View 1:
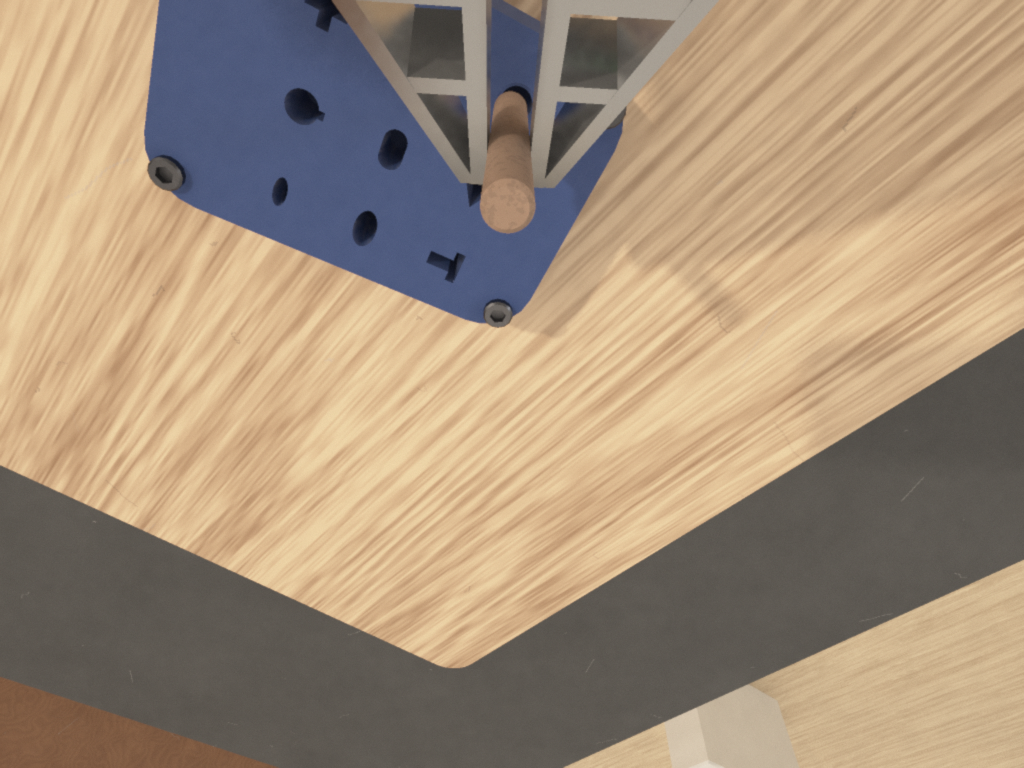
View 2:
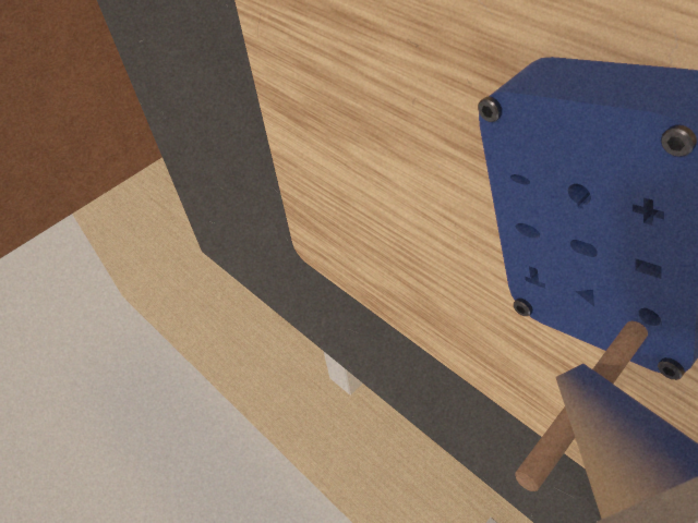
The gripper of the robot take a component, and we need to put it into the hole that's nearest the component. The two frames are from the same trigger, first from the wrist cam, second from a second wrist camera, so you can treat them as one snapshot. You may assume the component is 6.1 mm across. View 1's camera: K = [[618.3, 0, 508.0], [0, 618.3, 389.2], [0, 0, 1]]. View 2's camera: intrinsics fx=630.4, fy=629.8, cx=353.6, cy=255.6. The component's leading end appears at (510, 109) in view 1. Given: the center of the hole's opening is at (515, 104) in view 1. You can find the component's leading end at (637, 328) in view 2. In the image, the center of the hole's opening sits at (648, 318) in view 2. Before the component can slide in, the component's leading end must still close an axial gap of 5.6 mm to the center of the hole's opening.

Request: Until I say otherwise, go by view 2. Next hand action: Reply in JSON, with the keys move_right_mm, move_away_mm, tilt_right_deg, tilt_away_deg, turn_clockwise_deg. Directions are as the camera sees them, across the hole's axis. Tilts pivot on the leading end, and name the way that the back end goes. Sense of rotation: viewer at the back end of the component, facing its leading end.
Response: {"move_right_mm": 0.5, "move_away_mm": 1.0, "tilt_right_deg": -2, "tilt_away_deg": 2, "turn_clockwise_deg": 0}
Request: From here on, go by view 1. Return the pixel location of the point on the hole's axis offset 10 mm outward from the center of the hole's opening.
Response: (515, 117)
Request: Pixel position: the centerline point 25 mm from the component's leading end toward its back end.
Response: (509, 140)
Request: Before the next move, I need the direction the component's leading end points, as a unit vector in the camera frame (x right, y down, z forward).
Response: [0.01, -0.57, 0.82]
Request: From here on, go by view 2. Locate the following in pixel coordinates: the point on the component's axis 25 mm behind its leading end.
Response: (592, 390)
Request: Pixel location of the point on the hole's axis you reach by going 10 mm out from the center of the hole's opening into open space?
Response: (629, 341)
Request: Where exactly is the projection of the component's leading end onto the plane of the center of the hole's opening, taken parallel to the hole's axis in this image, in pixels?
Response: (648, 315)
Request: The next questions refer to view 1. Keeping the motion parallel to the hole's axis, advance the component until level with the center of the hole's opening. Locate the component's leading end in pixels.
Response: (510, 102)
